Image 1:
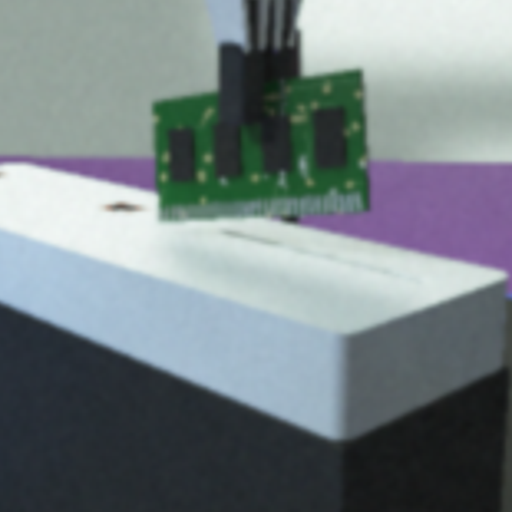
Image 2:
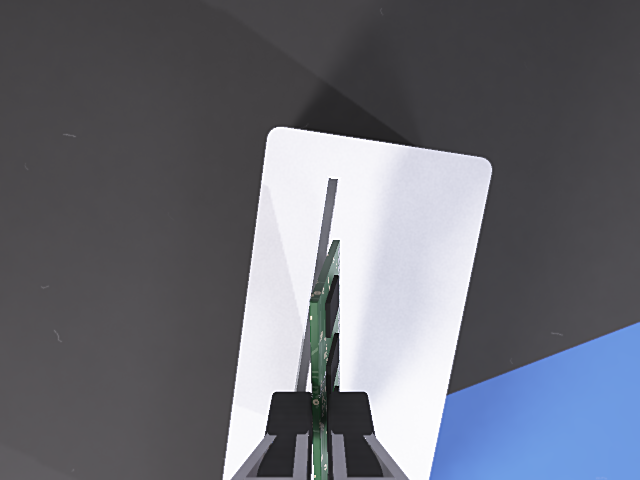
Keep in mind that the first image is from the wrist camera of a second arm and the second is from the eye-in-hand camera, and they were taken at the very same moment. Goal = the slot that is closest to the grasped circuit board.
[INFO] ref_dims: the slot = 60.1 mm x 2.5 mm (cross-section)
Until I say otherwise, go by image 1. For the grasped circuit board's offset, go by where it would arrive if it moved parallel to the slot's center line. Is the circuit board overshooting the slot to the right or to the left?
left
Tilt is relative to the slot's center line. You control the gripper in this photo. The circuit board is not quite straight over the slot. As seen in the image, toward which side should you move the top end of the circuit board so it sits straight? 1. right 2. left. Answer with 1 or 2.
1
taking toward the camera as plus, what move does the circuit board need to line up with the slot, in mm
+2.5 mm
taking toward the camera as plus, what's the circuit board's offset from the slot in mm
-2.5 mm
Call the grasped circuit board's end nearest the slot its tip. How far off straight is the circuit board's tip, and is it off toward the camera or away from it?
14°, toward the camera
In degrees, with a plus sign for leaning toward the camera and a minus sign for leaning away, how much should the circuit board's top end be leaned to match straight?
+14°
